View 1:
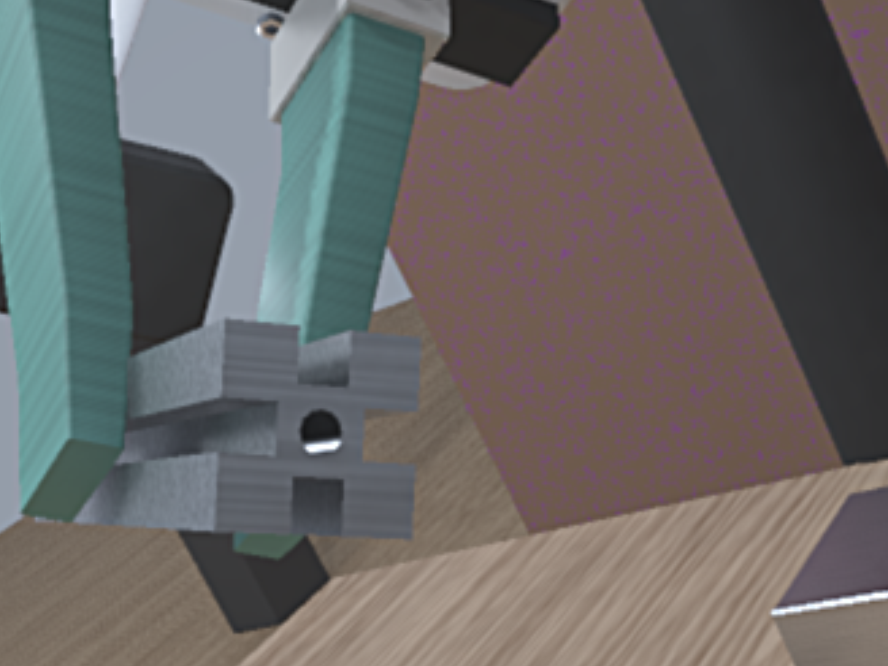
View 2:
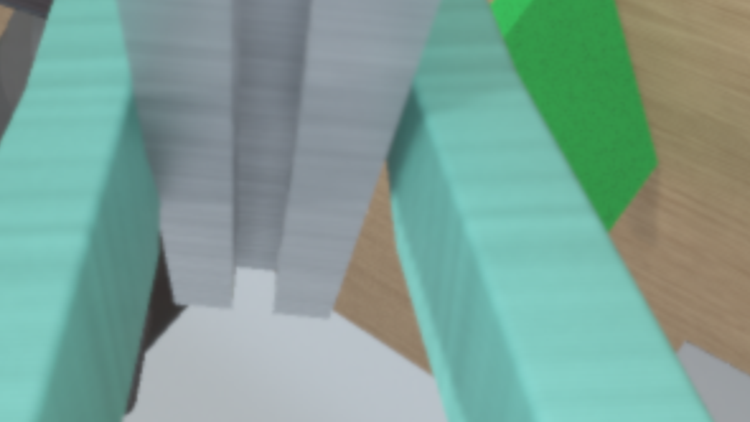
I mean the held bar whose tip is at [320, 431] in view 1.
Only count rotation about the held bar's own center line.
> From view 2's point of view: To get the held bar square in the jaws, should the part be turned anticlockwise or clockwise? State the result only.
anticlockwise
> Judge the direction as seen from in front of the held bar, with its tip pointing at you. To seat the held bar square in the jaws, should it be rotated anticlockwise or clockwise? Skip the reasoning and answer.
clockwise
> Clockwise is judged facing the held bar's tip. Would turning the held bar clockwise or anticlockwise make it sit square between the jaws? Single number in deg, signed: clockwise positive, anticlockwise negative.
7
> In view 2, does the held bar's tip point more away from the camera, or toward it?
away
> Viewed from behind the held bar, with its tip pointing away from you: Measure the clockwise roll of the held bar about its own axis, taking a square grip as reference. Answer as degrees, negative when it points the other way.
7
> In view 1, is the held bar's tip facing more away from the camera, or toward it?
toward
